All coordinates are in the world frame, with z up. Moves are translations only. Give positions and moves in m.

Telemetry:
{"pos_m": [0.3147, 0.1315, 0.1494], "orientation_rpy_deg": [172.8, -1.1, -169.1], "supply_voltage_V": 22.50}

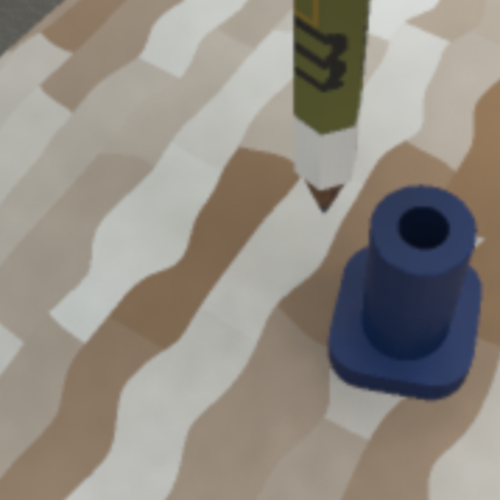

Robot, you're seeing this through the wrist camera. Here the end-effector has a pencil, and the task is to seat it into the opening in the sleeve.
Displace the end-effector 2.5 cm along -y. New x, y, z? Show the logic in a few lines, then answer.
Now at [0.3147, 0.1315, 0.1494]
Move by [0.0000, -0.0250, 0.0000]
x: 0.3147 + 0.0000 = 0.3147
y: 0.1315 - 0.0250 = 0.1065
z: 0.1494 + 0.0000 = 0.1494
=> [0.3147, 0.1065, 0.1494]

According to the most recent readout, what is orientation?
[172.8, -1.1, -169.1]

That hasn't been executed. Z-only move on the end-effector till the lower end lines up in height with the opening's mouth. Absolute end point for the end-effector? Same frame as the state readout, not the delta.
[0.3147, 0.1315, 0.1227]
